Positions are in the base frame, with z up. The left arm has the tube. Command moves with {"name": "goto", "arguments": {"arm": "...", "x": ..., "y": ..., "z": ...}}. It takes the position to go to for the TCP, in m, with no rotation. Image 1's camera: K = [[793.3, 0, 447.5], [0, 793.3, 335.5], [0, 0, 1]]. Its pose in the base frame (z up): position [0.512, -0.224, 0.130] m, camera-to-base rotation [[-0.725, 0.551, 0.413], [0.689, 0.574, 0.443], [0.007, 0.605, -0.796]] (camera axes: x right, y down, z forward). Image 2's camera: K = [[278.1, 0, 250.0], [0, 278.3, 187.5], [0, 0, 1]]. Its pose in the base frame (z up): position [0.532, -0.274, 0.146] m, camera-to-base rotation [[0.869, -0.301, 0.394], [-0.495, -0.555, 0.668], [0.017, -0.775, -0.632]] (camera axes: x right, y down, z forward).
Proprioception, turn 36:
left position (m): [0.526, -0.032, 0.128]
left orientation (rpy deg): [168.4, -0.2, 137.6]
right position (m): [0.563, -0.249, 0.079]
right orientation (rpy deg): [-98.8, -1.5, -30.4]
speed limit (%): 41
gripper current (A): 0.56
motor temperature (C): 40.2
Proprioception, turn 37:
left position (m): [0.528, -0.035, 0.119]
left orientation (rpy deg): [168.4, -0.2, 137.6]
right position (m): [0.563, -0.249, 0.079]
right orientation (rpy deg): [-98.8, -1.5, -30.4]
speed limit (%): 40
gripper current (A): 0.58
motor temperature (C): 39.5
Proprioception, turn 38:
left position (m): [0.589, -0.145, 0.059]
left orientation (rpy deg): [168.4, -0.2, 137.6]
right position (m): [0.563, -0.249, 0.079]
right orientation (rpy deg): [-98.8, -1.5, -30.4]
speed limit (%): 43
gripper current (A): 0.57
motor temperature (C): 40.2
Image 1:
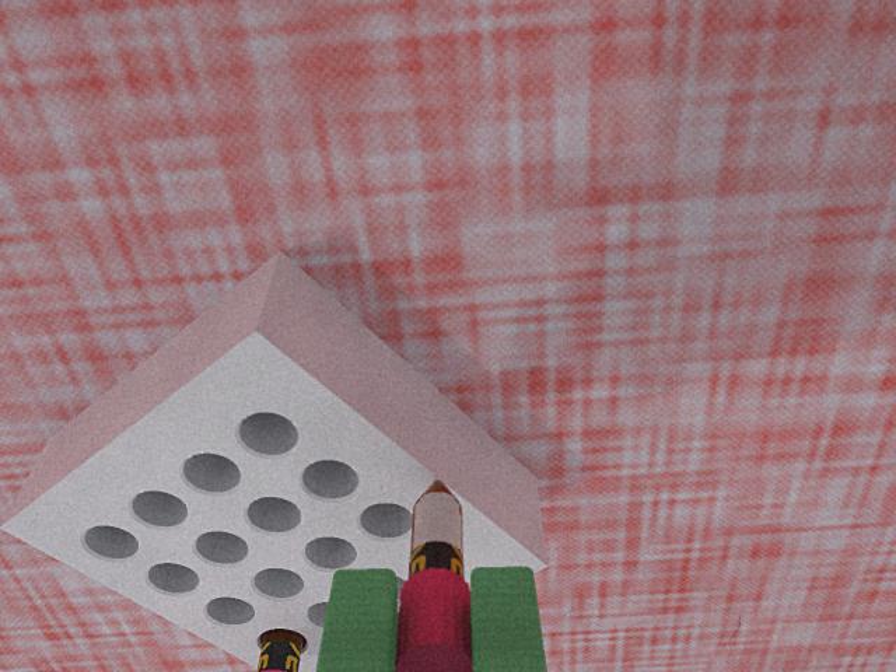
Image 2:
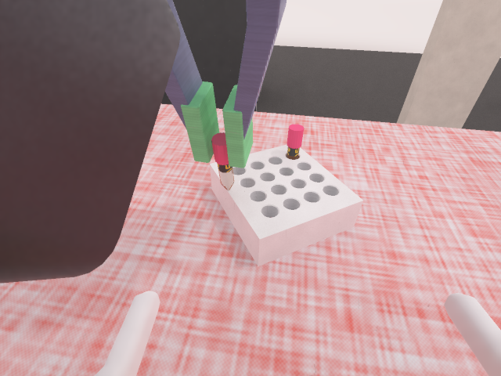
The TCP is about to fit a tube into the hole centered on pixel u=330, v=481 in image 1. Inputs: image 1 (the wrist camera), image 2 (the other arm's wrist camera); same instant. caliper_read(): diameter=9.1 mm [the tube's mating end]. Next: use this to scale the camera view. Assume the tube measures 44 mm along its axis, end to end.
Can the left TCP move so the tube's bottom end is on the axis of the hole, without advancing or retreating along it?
{"name": "goto", "arguments": {"arm": "left", "x": 0.604, "y": -0.160, "z": 0.059}}
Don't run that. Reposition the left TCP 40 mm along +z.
{"name": "goto", "arguments": {"arm": "left", "x": 0.589, "y": -0.145, "z": 0.099}}
